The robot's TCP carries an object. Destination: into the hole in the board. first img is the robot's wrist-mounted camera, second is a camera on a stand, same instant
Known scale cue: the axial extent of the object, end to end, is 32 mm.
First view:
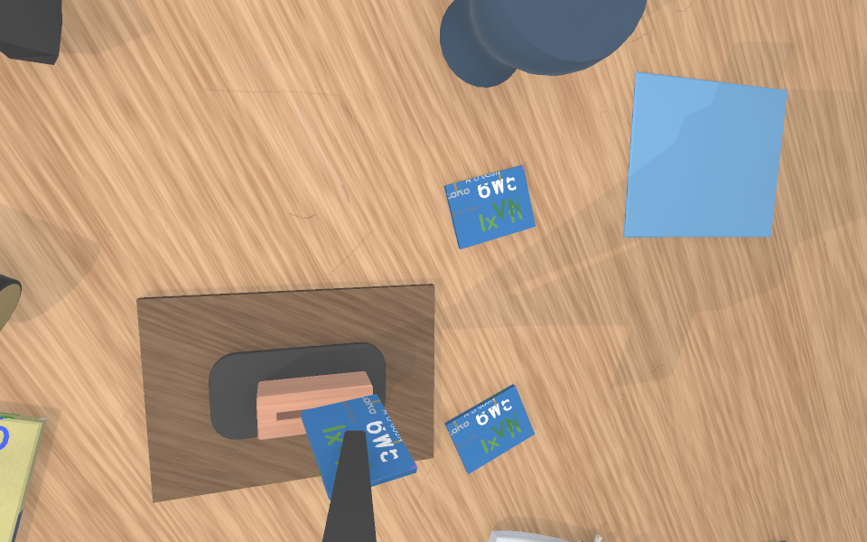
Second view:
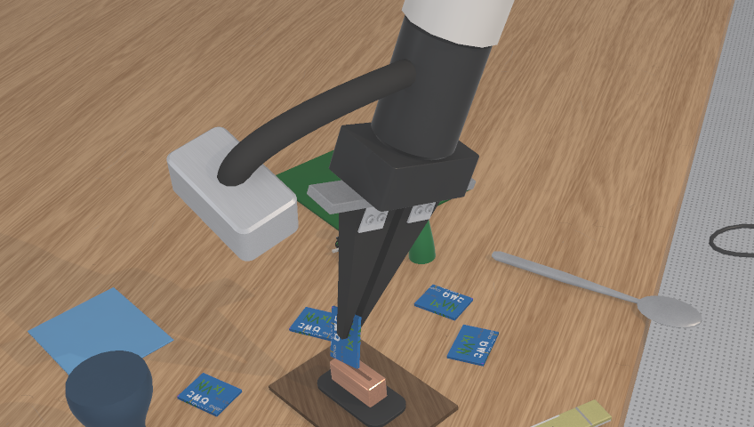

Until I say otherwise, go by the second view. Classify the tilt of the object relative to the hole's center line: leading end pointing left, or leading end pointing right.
left
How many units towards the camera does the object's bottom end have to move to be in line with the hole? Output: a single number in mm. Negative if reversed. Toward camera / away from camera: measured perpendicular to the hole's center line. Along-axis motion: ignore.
3.2
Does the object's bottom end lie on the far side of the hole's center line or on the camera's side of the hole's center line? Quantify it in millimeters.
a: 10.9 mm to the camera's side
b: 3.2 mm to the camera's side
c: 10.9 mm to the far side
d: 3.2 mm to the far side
d
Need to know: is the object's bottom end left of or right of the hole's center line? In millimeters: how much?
left, 6.8 mm
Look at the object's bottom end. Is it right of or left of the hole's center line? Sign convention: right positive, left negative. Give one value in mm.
-6.8
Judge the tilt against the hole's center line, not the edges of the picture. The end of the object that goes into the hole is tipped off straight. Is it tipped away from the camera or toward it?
toward
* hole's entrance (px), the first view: (317, 412)
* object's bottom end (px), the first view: (339, 404)
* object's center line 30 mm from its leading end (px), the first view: (372, 477)
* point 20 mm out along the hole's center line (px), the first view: (322, 441)
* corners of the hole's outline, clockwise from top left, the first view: (276, 413), (355, 403), (356, 411), (276, 420)
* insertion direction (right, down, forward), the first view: [-0.30, -0.13, 0.94]
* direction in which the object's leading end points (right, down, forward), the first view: [-0.44, -0.42, 0.80]
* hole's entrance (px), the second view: (357, 369)
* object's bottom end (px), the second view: (344, 362)
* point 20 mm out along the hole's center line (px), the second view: (354, 344)
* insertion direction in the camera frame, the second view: [0.07, 0.83, 0.55]
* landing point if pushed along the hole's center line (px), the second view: (345, 367)
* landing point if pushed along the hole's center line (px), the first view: (338, 398)
